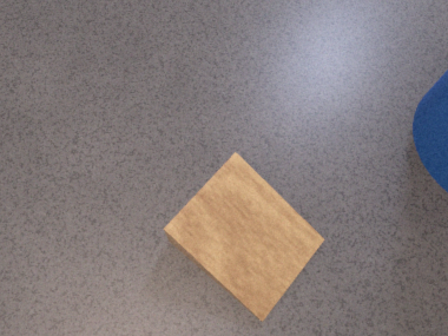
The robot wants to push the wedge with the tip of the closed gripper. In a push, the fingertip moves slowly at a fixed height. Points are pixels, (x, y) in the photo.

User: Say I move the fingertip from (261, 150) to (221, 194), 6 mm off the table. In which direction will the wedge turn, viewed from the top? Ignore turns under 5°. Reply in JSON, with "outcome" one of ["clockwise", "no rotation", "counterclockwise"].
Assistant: {"outcome": "counterclockwise"}
